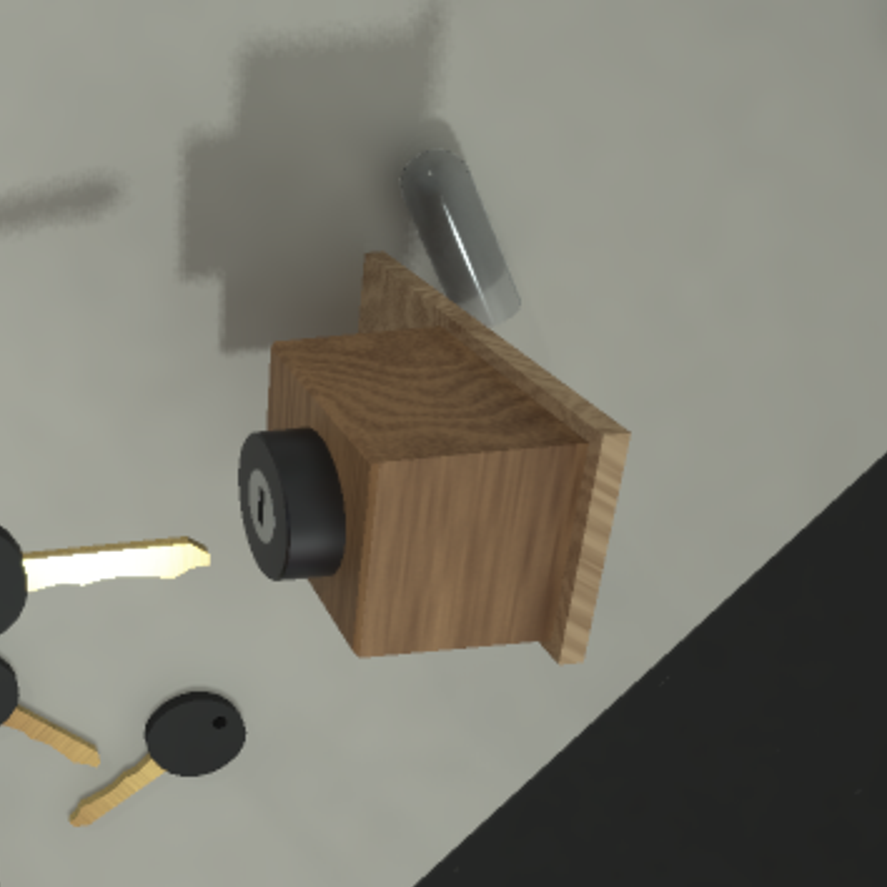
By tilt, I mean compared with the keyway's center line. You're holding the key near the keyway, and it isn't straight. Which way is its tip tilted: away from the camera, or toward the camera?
toward

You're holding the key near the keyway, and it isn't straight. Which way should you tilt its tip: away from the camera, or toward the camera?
away

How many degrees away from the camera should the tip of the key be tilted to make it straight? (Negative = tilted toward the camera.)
6°

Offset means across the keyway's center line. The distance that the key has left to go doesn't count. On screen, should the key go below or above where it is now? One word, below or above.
above

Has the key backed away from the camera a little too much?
No

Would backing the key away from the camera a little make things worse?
No
